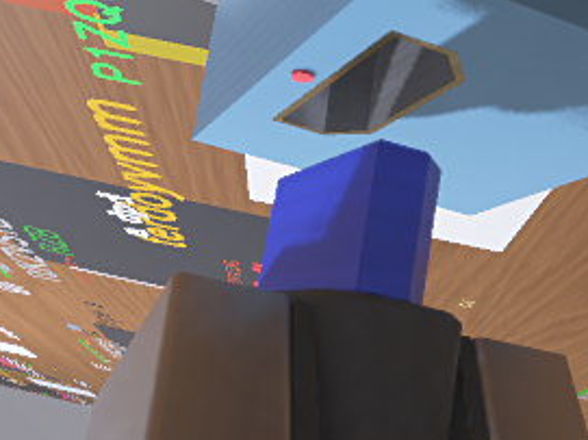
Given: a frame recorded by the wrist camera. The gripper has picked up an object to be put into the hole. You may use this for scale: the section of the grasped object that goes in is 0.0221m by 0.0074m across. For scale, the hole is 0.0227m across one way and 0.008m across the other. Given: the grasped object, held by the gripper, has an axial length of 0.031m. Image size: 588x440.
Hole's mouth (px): x=370, y=95
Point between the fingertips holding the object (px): x=320, y=382
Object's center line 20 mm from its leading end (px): x=322, y=403
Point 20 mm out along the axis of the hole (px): x=343, y=315
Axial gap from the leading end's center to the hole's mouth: 7 mm
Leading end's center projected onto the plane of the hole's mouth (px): x=369, y=94
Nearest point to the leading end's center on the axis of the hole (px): x=361, y=170
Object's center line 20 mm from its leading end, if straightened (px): x=332, y=404

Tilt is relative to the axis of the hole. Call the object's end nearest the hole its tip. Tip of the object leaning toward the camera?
Yes

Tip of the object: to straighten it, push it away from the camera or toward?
Away
